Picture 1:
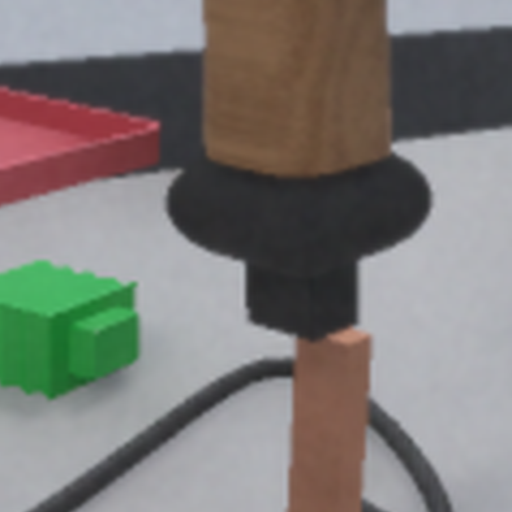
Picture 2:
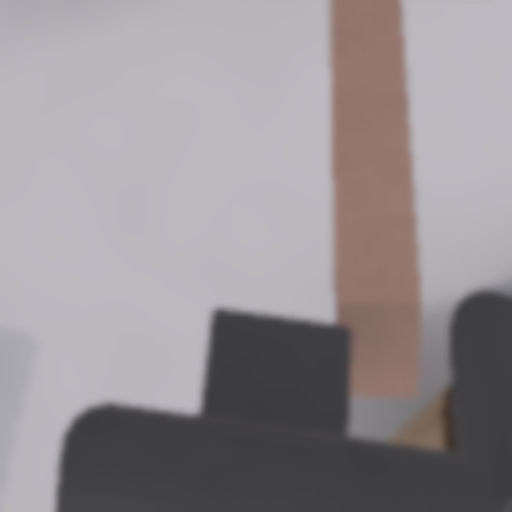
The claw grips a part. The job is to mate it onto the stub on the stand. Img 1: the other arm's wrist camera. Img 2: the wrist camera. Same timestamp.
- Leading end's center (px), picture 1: [302, 323]
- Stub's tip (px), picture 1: [334, 331]
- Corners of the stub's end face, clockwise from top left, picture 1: [296, 328], [321, 319], [372, 334], [348, 344]
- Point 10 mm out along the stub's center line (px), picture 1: [337, 271]
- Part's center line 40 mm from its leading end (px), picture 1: [297, 68]
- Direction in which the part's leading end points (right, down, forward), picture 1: [-0.01, 0.94, 0.34]
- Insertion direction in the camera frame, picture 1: [-0.08, 0.94, 0.32]
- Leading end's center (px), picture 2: [272, 384]
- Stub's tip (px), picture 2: [378, 350]
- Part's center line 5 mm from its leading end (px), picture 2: [268, 441]
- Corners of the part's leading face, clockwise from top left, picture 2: [212, 303], [353, 323], [331, 462], [195, 442]
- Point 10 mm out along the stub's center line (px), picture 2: [383, 469]
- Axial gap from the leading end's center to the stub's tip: 3.3 mm
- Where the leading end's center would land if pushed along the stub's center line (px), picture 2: [273, 346]
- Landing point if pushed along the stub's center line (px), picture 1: [301, 343]
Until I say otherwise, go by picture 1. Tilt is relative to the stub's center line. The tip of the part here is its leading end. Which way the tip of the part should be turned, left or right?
It should be turned to the left.
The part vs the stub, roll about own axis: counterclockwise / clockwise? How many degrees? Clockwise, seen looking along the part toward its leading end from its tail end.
Clockwise, 5.3°
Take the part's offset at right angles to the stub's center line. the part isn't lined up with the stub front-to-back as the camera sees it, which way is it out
forward, toward the camera
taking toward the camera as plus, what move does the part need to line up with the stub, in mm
-6.6 mm
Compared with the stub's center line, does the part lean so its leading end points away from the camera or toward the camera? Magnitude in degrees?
Away, 0.7°
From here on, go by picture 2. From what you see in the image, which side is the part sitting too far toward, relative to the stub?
The left
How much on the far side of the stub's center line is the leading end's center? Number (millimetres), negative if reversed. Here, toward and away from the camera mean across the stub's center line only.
-0.4
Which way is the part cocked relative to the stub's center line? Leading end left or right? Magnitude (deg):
Right, 2.9°
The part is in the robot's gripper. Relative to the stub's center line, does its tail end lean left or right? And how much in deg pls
Left, 2.9°
